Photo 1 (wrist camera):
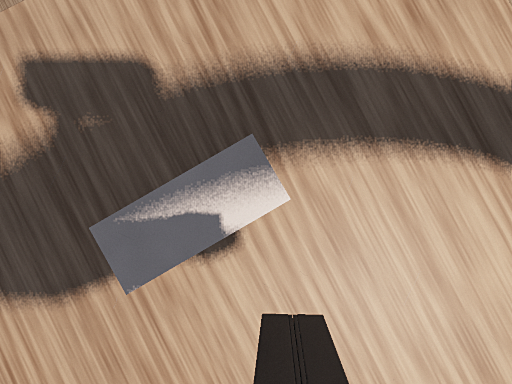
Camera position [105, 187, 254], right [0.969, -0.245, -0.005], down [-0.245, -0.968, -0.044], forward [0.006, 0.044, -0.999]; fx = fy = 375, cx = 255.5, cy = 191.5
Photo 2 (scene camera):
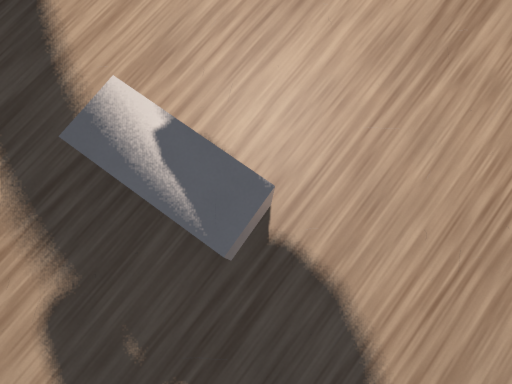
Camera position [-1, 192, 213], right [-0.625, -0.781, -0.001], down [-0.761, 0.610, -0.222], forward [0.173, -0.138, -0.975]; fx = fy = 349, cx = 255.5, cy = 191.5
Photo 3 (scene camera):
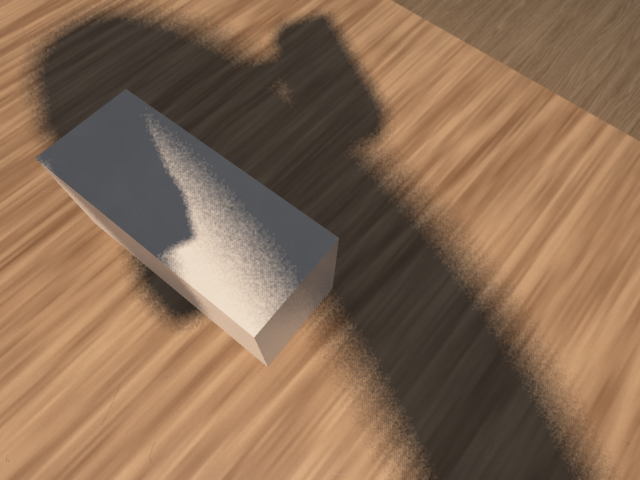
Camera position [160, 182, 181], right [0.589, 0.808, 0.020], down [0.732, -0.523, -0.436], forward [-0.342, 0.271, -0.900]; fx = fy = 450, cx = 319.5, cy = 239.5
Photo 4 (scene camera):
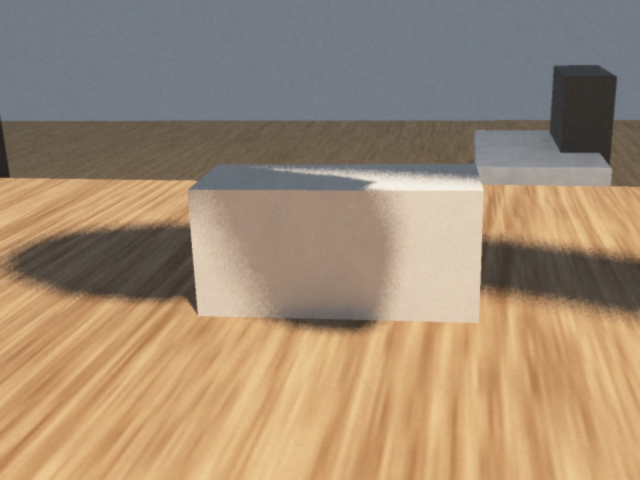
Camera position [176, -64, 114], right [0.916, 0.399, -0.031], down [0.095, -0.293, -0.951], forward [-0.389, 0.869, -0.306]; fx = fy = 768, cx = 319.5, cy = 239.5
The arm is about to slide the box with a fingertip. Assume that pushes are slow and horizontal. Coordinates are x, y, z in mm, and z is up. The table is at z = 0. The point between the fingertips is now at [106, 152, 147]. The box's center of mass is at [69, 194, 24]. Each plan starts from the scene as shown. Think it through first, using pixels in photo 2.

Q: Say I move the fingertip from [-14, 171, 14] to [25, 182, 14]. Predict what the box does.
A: Center of mass: [176, 174]
Path: [299, 265] to [241, 224]
Looking along the push, its line passes 1 mm left of the center of mass.
That leaves almost no lever to turn it.
Answer: It slides along with almost no turn.

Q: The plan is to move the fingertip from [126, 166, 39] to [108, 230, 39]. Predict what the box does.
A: Center of mass: [176, 174]
Path: [150, 59] to [70, 151]
Looking along the push, its line passes 48 mm right of the center of mass.
Pushing on the right turns it counterclockwise.
Answer: It slides, and turns counterclockwise by about 40° (seen from above).

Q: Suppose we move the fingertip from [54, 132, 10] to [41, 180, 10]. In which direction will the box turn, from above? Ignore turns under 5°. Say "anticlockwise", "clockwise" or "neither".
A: Center of mass: [176, 174]
Path: [275, 137] to [227, 201]
Looking along the push, its line passes 30 mm left of the center of mass.
Pushing on the left turns it clockwise.
Answer: clockwise
